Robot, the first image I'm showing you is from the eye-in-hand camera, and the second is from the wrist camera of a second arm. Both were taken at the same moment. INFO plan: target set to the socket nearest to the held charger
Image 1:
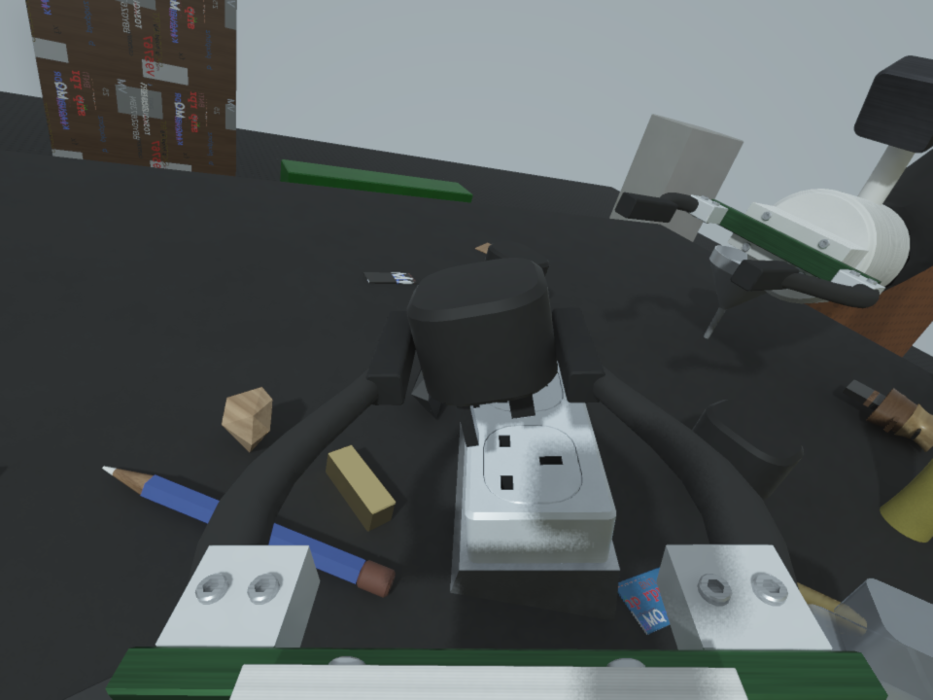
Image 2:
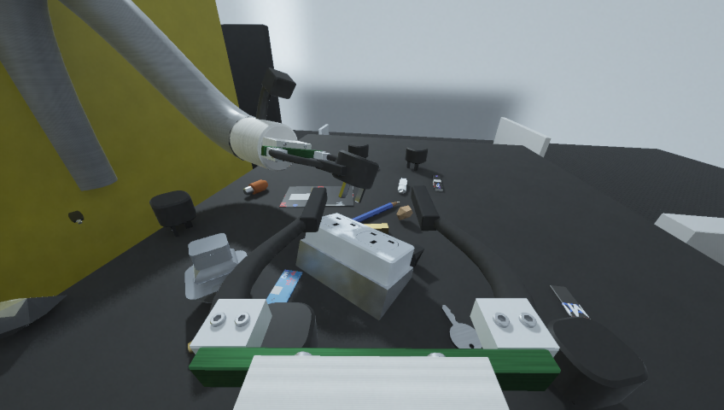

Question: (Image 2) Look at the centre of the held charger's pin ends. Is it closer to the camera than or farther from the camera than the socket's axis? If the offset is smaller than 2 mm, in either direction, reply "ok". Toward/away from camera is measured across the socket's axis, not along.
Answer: Farther
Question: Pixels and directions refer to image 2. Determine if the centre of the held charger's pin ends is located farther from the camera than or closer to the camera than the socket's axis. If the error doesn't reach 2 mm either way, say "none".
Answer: Farther
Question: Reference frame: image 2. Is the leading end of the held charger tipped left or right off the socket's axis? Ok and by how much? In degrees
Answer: Left, 10°
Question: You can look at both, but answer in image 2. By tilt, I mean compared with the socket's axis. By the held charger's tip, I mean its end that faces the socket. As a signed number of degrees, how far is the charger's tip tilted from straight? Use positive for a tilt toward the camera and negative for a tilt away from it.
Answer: +4°
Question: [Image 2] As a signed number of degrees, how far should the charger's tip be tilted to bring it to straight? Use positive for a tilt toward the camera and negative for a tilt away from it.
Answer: -4°
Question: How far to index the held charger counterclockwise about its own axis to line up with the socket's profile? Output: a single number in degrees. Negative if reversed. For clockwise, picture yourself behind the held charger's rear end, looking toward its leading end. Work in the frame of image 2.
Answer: 0
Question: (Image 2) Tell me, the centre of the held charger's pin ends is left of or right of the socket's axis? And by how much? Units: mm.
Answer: Right, 1.2 mm
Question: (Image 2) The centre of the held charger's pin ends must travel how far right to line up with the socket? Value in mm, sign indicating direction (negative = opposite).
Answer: -1.2
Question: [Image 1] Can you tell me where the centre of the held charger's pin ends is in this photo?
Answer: [501, 418]
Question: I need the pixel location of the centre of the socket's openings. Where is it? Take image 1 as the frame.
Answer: [530, 460]
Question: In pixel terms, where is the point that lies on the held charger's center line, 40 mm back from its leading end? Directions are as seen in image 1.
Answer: [480, 309]
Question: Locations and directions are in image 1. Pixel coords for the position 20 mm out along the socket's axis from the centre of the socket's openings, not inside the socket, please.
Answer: [532, 419]
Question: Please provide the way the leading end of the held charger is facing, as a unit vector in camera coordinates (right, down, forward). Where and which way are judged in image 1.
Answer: [0.19, 0.89, 0.42]
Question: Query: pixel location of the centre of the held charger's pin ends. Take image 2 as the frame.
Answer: [345, 197]
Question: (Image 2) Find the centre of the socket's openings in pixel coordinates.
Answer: [340, 223]
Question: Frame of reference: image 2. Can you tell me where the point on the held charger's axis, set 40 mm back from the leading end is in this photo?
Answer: [357, 164]
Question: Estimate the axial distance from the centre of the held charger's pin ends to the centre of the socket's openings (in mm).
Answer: 26.4 mm
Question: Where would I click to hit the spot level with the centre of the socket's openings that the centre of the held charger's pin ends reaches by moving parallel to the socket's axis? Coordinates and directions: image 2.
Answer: [341, 219]
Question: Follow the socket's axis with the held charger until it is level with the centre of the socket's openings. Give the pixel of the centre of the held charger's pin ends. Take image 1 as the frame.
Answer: [501, 474]
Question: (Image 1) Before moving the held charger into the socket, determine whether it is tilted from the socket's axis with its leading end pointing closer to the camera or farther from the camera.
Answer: Closer
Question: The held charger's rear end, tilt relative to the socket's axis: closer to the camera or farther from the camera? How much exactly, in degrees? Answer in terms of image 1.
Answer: Farther, 5°
